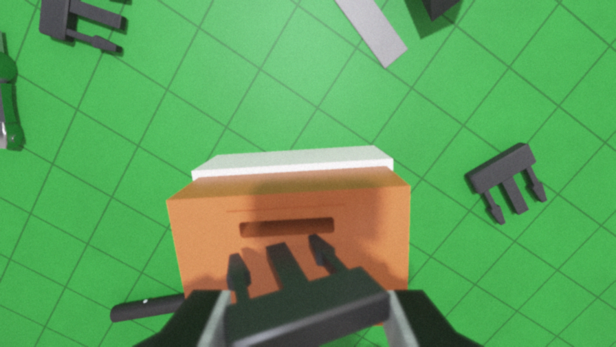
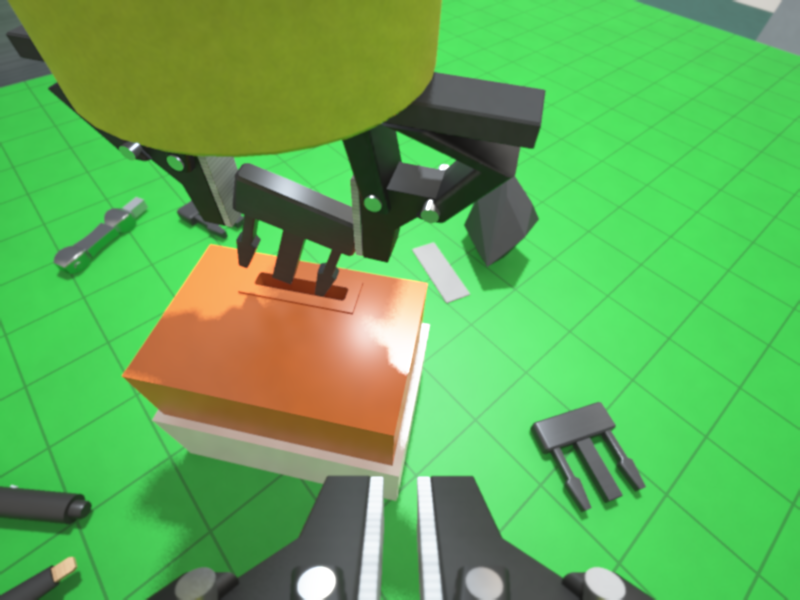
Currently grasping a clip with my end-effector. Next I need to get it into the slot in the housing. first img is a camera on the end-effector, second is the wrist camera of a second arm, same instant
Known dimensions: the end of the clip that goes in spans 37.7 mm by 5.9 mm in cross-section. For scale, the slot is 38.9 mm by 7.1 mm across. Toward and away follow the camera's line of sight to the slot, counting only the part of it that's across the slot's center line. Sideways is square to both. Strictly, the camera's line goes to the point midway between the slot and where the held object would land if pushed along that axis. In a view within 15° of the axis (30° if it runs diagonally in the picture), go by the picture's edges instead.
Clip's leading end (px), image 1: x=275, y=250
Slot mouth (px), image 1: x=286, y=227
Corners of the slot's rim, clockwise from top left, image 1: x=238, y=222, x=333, y=216, x=334, y=232, x=240, y=238
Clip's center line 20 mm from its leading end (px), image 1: x=290, y=279
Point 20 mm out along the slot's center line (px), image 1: x=282, y=253
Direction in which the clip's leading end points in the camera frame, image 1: [-0.33, -0.18, 0.92]
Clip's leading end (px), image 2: x=283, y=276
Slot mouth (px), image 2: x=301, y=286
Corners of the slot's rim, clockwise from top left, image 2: x=260, y=271, x=349, y=287, x=344, y=301, x=253, y=284
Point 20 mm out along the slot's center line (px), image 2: x=292, y=252
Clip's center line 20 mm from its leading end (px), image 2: x=292, y=243
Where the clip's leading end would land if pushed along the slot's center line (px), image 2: x=288, y=292
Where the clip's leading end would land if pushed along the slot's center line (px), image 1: x=278, y=237

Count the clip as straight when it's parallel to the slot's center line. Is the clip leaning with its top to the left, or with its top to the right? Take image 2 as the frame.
Top to the right

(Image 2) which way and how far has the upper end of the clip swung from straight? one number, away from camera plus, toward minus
-9°

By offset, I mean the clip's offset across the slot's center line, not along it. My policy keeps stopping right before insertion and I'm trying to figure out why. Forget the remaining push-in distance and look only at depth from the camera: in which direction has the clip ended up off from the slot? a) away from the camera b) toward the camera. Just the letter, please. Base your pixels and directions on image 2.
b

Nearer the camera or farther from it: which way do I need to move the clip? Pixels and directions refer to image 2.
Farther from it.

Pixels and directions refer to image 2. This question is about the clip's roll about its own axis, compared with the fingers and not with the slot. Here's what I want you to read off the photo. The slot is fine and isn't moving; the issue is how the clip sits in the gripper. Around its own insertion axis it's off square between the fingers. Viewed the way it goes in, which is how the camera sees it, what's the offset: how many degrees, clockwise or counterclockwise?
5 degrees counterclockwise

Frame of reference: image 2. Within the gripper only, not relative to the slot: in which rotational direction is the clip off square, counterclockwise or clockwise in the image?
Counterclockwise
